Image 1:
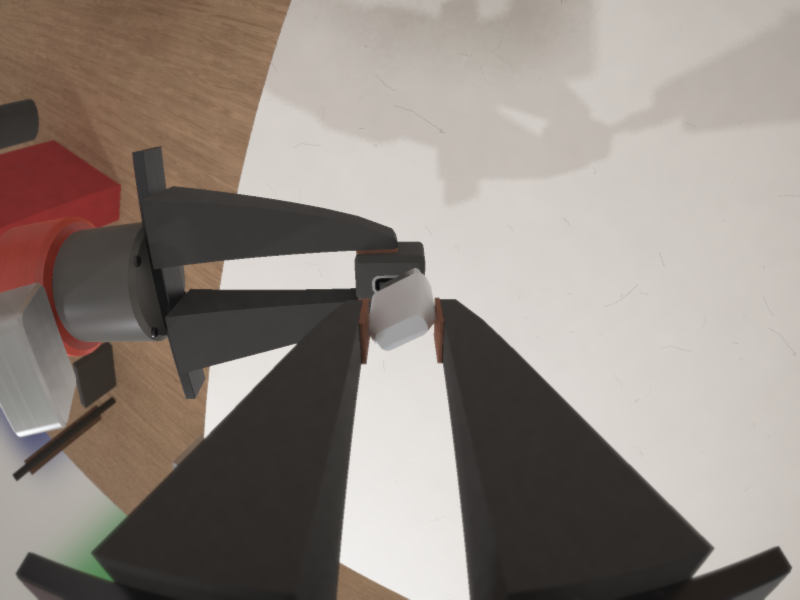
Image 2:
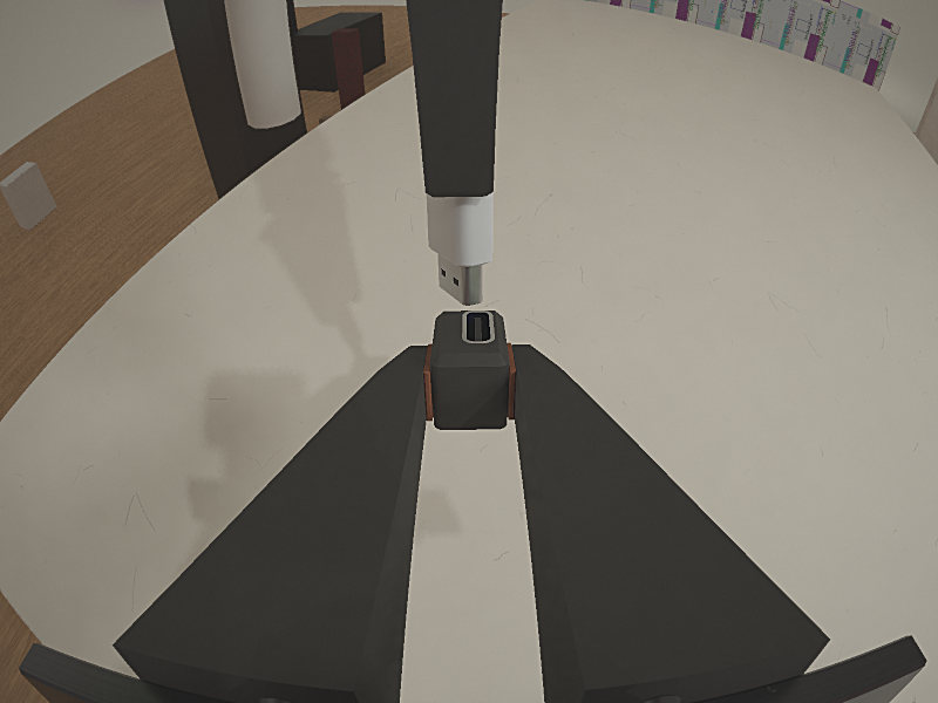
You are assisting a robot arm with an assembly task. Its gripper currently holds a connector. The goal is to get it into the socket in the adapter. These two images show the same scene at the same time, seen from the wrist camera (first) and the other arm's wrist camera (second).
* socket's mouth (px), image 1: [395, 285]
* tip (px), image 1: [401, 282]
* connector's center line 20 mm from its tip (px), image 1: [401, 303]
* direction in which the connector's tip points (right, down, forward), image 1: [0.00, -0.41, 0.91]
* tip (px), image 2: [460, 293]
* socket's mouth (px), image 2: [478, 326]
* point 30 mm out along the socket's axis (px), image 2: [477, 218]
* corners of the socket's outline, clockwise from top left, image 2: [466, 312], [488, 312], [490, 341], [466, 341]
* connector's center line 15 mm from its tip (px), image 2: [458, 240]
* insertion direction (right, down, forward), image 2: [0.01, 0.87, 0.50]
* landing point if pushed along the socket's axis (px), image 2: [460, 322]
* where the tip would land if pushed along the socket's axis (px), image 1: [401, 274]
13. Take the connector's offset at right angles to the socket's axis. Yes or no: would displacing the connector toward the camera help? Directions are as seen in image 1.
No
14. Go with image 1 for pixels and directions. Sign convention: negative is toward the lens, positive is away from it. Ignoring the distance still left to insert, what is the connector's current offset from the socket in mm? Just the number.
-5
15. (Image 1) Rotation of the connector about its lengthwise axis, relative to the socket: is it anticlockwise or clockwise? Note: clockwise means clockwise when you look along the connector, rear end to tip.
anticlockwise
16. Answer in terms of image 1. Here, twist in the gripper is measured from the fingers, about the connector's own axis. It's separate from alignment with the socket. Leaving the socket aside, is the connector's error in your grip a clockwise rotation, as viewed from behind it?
No
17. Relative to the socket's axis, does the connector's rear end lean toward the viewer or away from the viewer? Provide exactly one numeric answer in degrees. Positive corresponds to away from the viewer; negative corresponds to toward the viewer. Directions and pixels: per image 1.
0.0
